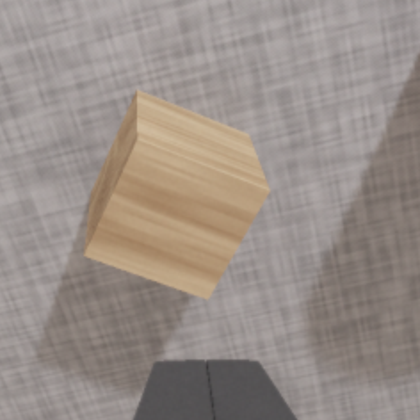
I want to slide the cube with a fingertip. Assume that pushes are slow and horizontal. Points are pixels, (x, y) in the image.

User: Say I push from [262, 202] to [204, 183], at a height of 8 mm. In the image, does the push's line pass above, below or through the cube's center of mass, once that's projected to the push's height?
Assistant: Through it

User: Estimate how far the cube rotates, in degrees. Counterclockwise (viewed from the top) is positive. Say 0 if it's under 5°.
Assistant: 0
